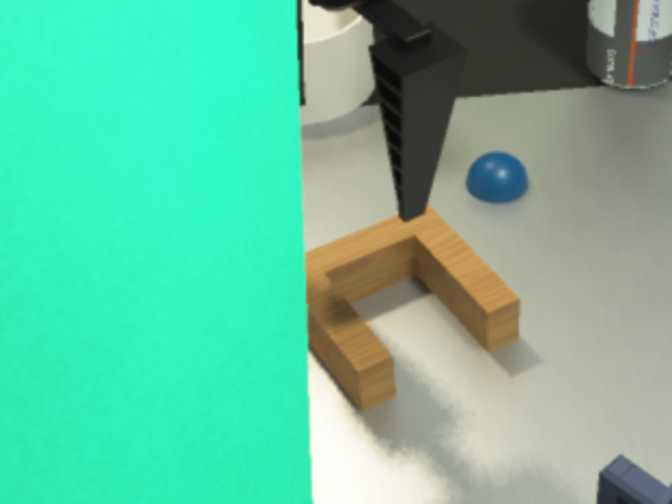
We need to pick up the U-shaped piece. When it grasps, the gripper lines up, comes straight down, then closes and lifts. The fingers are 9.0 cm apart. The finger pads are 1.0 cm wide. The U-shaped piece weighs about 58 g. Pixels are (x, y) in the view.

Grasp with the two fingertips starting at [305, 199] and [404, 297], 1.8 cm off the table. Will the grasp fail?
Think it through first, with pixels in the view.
Way in: clear.
The fingers overlap it by 0.8 cm from their tips.
Width at the pads: 1.7 cm
Once gripped, the pads press on it head-on.
Weight: about 58 g
Center of mass: [388, 293], 2.5 cm horizontally from the middle of where it's gripped
The pads can hold that.
Answer: No.
